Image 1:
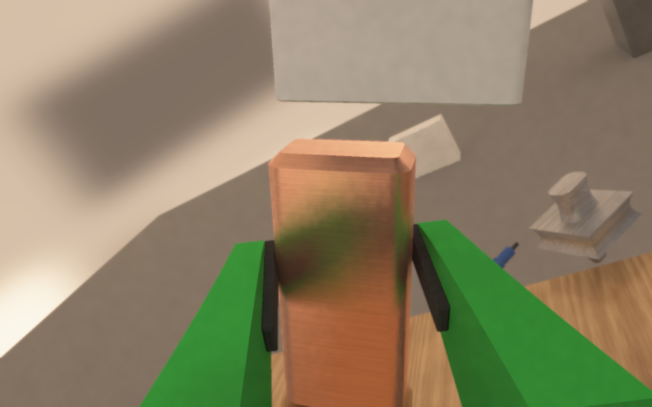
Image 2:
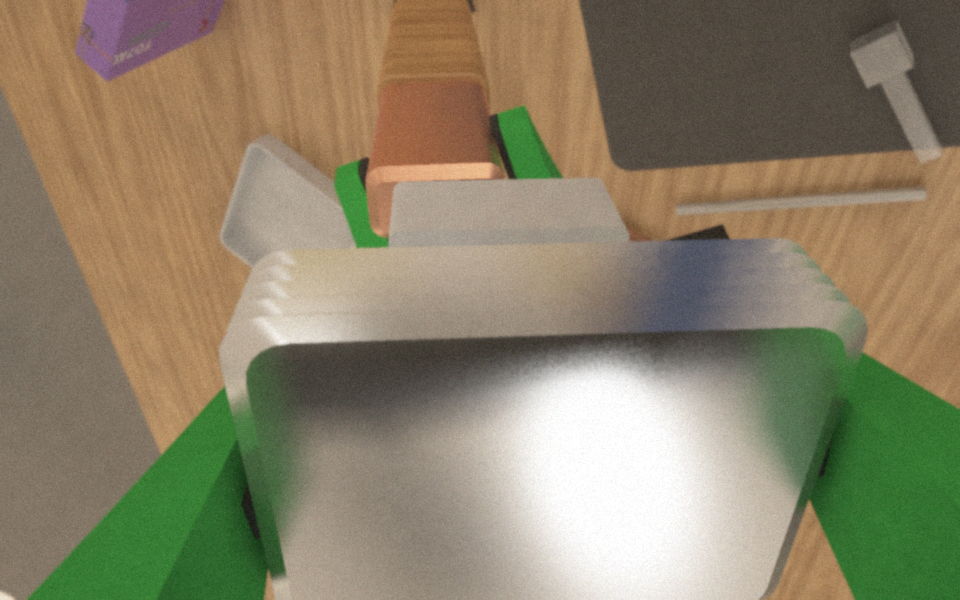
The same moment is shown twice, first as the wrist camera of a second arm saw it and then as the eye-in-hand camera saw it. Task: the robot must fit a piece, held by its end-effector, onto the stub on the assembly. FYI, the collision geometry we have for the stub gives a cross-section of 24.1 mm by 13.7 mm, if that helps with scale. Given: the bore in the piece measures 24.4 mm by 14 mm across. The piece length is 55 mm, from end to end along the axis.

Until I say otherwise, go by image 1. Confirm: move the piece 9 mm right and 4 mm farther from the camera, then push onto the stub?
Not yet. That move goes the wrong way. Move the piece 9 mm left and 4 mm farther from the camera. Then slide it straight on.

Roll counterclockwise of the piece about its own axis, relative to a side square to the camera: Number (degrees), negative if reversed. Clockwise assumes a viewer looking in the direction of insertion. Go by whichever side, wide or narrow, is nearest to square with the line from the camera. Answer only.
-7.7

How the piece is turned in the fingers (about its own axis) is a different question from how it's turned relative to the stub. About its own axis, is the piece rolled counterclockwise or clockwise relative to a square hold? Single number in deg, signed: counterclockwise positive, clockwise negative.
-5.5
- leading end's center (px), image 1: (400, 90)
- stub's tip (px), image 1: (342, 147)
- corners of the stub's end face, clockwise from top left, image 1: (277, 152), (295, 138), (405, 142), (398, 158)
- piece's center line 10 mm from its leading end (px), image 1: (402, 21)
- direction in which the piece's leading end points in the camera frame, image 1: [0.03, 0.93, 0.37]
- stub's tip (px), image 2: (436, 206)
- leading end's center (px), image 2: (498, 243)
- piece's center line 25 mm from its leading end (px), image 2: (513, 330)
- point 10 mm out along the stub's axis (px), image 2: (437, 232)
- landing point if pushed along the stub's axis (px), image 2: (493, 216)
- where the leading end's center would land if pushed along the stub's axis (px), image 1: (399, 153)

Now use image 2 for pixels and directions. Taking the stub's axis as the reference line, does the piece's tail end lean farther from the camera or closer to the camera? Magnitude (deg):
0.0°

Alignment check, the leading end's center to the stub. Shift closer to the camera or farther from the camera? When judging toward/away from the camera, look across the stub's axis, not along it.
closer

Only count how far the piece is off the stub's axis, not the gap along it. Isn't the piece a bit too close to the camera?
No
